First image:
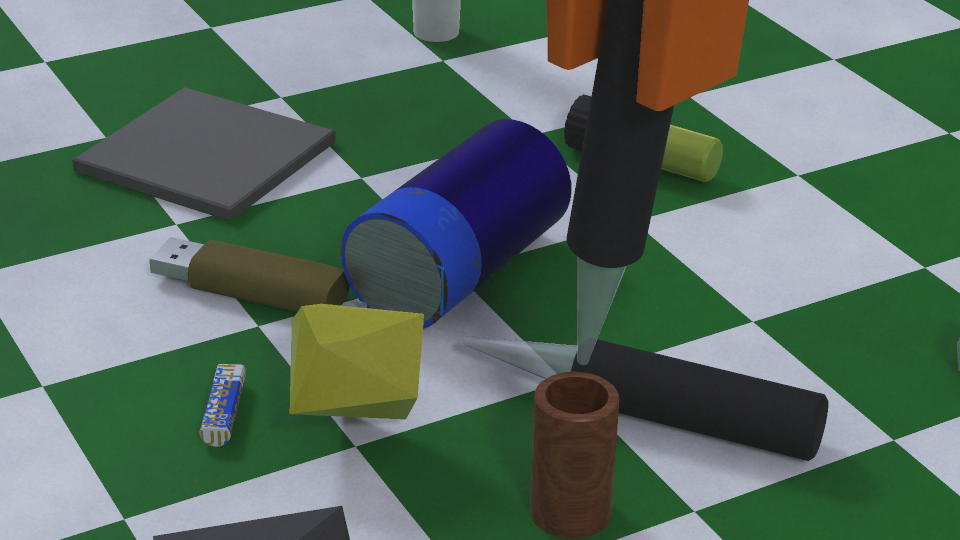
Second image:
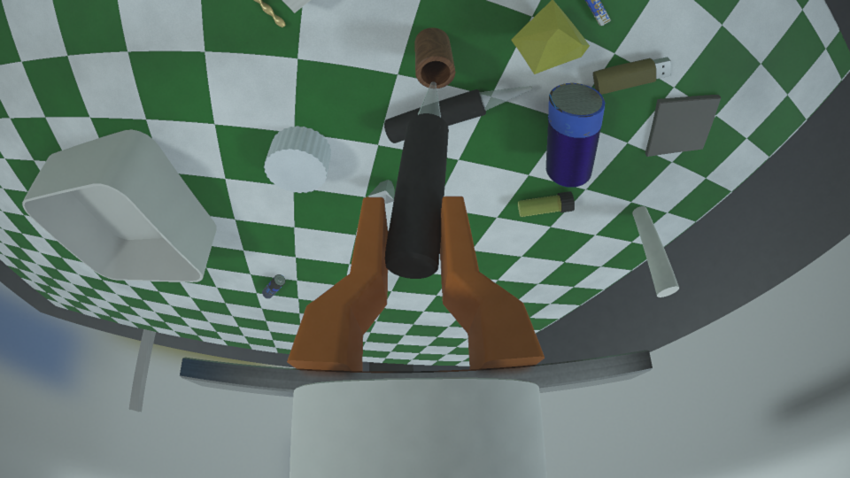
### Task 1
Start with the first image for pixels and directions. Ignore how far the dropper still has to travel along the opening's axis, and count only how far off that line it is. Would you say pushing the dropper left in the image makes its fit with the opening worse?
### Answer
No
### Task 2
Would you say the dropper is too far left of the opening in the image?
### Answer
No
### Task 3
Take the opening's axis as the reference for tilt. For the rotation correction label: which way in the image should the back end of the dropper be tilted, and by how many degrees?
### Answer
Left, 6°
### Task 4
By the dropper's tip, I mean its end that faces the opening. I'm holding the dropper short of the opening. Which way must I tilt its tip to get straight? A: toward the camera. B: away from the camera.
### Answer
A
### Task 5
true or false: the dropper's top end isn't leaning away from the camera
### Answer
true
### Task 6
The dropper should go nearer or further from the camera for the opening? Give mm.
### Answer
Further, 1 mm.
